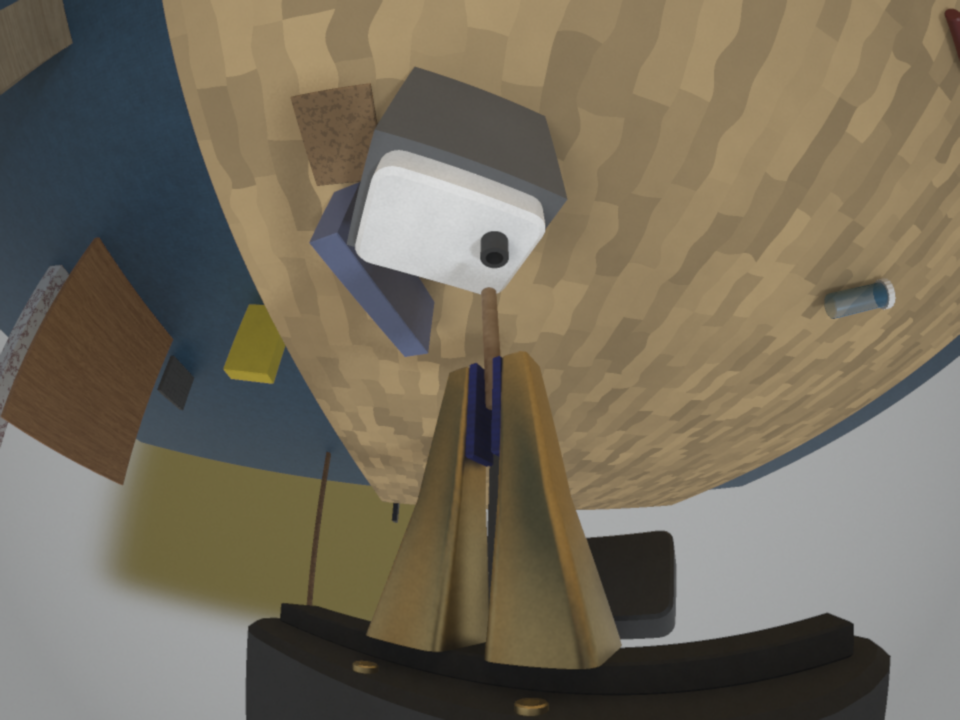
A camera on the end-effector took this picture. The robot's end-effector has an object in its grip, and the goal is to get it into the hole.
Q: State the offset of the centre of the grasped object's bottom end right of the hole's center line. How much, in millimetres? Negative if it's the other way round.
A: -2

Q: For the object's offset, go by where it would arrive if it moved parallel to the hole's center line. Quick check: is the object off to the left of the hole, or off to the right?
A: It's off to the left.

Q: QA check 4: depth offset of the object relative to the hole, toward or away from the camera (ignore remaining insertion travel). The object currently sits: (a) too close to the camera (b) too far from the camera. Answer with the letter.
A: b

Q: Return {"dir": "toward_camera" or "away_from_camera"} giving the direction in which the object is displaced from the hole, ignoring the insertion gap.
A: {"dir": "away_from_camera"}

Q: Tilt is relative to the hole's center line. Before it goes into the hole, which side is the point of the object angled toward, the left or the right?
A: It's angled toward the left.

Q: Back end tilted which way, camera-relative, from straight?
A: Away from the camera.

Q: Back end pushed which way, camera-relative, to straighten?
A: Toward the camera.
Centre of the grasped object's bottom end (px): [488, 290]
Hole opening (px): [494, 258]
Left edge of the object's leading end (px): [481, 291]
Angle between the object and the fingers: 7°
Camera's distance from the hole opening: 11.4 cm
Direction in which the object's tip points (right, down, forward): [-0.03, -0.90, 0.44]
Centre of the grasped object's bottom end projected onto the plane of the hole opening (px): [489, 261]
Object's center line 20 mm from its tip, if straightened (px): [487, 351]
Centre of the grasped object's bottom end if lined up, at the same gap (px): [494, 287]
